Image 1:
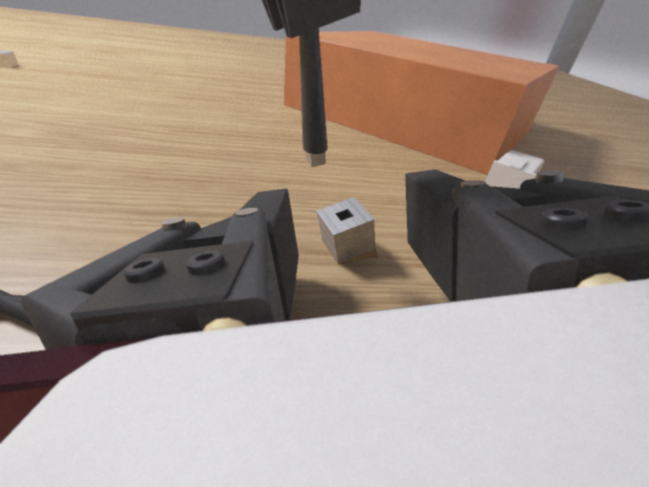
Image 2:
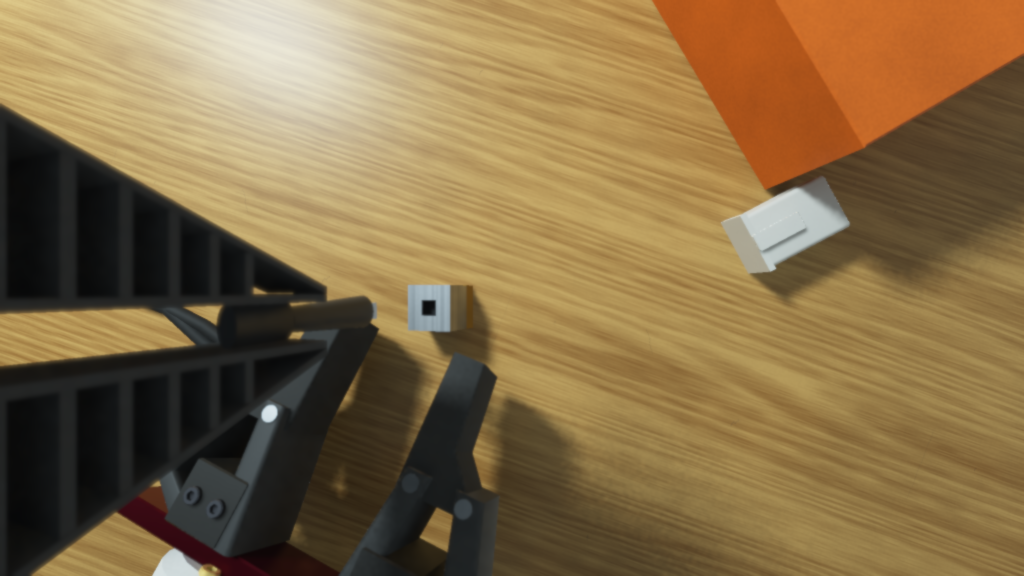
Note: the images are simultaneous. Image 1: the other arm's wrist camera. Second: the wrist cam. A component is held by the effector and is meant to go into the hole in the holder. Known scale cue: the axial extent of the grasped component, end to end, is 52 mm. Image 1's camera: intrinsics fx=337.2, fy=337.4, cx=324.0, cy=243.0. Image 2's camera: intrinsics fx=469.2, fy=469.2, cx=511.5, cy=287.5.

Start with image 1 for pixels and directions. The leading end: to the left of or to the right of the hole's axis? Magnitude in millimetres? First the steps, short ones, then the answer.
Leading end at [316, 163], hole at [344, 214]
Gap along the axis ≈ 22.5 mm
Pushed straight in, it lands at [326, 221]
Its miss has a component of 18.9 px to the left
Scale that way ≈ 2.92 px/mm
Offset = 18.9 / 2.92 = 6.5 mm
Answer: left, 6.5 mm
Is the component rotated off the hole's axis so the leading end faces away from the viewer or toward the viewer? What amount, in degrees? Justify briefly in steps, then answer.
If it were straight, the component would be seen about 61° from end-on
It's seen about 62° from end-on
Its rear end leans 62 - 61 = 1° away from the viewer, so its leading end points toward the viewer
Answer: toward, 1°
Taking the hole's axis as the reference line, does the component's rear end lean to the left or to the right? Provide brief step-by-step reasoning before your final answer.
Leading end at [316, 163]
30 mm back along its center line: [309, 48]
If it were straight, that would be at [296, 50]
The difference has a component of 13.7 px to the right
At about 4.22 px/mm, that's 13.7 / 4.22 = 3.2 mm
Its rear end leans asin(3.2 / 30) = 6° that way, so its leading end points to the left
Answer: right
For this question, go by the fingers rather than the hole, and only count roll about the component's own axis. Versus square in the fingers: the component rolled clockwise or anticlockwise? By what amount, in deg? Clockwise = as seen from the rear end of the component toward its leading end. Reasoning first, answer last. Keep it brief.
Across its leading end, its midline runs from [309, 164] to [321, 161]
Square in the fingers, that would run from [309, 164] to [321, 161]
So it's rolled about 0°
Answer: 0°
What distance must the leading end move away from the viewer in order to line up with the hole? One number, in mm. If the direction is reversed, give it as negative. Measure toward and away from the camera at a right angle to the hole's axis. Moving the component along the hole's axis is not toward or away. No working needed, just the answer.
2.2
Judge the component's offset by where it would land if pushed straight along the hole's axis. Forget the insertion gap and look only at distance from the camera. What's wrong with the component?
Too close to the camera.
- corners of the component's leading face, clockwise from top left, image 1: [307, 161], [319, 159], [324, 164], [312, 167]
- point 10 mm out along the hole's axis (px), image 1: [341, 190]
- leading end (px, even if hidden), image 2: [370, 310]
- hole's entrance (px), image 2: [428, 307]
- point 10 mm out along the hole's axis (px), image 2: [413, 309]
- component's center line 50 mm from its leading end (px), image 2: [237, 325]
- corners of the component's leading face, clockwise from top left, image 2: [364, 303], [376, 303], [376, 317], [364, 317]
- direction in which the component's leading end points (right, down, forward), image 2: [0.18, -0.01, 0.98]
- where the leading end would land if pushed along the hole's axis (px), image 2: [409, 307]
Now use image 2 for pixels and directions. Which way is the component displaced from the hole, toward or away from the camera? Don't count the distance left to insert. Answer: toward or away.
away
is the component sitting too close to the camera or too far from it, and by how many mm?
too far from the camera, 6.9 mm
